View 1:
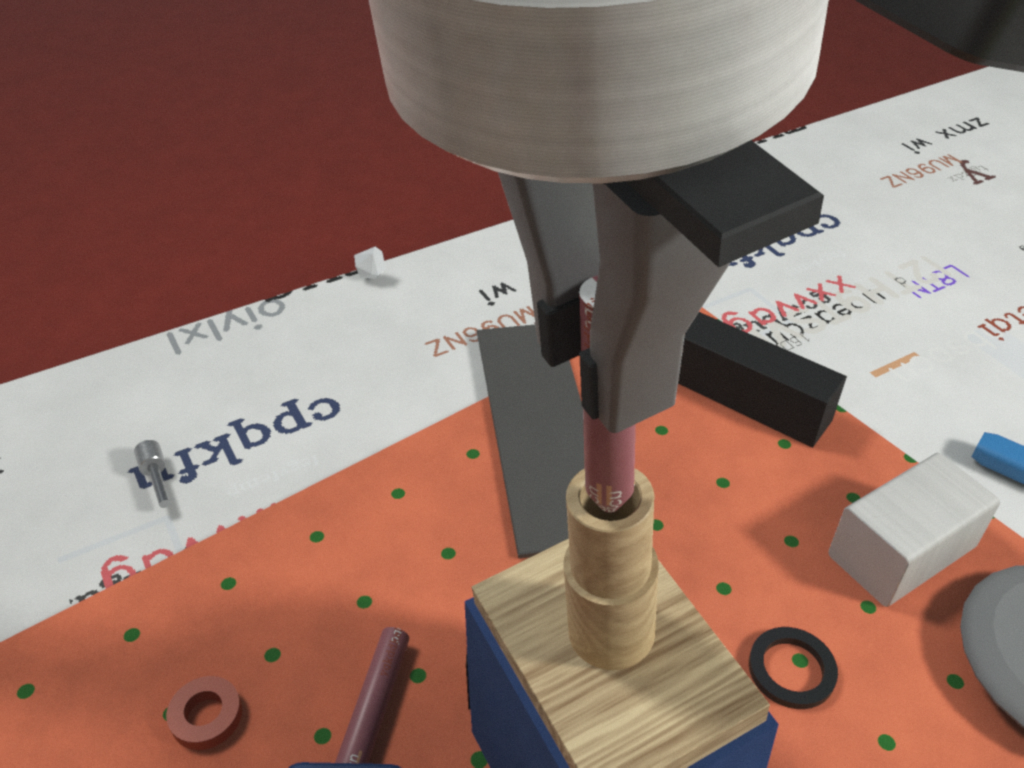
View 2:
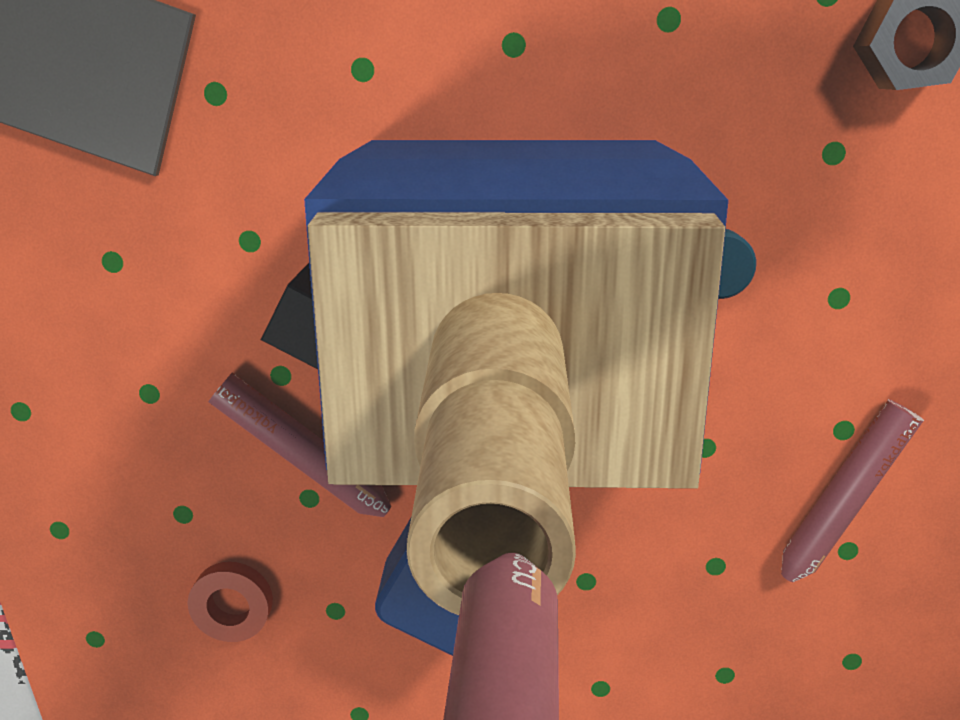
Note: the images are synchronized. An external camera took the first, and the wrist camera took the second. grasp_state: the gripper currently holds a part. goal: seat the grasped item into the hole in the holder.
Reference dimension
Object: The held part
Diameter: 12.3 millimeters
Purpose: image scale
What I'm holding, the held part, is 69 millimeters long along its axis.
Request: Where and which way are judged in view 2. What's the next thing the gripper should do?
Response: Tilt the part's rear end 2.6° right, pivoting on its tip. Shift the part 3 mm left and 2 mm towards the camera. Then guide it straight in.
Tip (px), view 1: (609, 505)
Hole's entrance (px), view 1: (610, 495)
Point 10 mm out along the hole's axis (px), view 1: (609, 471)
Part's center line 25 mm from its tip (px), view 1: (609, 438)
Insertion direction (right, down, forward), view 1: [0.08, 0.69, 0.72]
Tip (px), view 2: (512, 567)
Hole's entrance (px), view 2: (490, 554)
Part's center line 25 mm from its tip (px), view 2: (502, 697)
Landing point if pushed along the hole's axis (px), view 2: (512, 566)
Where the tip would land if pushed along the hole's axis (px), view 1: (609, 505)
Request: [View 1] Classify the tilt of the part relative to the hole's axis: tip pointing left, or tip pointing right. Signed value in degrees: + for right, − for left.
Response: -0.3
